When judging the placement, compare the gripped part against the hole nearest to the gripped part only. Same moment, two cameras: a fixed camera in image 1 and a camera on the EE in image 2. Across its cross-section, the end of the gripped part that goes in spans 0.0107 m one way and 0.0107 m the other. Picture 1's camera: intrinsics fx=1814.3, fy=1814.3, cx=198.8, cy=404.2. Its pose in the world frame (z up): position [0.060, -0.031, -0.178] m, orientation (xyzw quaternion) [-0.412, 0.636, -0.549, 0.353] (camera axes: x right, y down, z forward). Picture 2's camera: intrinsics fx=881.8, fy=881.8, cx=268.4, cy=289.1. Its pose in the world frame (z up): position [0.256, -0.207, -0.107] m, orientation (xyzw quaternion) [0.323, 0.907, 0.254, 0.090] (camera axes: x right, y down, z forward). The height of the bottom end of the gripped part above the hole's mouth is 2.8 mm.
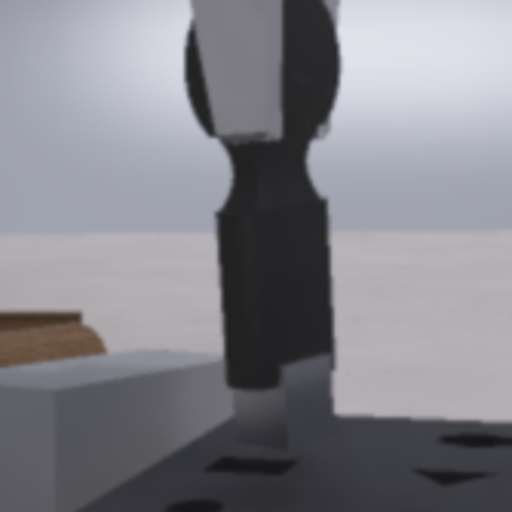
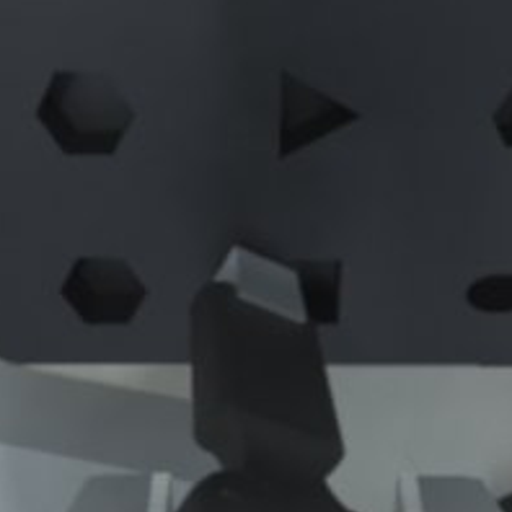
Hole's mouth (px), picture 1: (251, 465)
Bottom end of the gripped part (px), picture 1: (285, 439)
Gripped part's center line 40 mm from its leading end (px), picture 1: (270, 175)
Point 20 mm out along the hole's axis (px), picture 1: (252, 331)
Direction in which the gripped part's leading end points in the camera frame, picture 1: [0.07, 0.97, 0.22]
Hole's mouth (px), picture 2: (302, 292)
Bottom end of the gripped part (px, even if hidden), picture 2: (248, 283)
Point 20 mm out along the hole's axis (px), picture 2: (306, 367)
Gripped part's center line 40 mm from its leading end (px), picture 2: (274, 470)
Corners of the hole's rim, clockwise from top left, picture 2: (264, 259), (342, 259), (338, 324), (263, 324)
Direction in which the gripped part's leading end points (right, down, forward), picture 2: [-0.09, -0.56, 0.83]
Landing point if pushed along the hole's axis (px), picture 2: (249, 274)
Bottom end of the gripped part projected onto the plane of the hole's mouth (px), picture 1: (285, 457)
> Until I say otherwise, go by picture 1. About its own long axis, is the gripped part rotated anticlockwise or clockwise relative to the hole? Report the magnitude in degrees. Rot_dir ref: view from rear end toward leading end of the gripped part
Clockwise, 29 deg
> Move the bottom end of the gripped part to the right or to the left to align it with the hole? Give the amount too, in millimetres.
Left, 5.1 mm
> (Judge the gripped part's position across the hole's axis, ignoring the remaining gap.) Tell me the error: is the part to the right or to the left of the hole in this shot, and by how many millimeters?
To the right, 5.1 millimeters
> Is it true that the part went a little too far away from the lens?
Yes
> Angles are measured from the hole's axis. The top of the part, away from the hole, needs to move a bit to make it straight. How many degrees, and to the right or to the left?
4° to the right
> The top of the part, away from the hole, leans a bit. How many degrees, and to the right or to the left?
4° to the left
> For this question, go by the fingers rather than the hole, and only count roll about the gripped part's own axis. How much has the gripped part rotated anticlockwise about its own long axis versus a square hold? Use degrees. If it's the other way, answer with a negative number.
-29
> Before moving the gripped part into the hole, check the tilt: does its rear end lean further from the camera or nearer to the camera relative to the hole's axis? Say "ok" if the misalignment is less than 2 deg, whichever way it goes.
Nearer
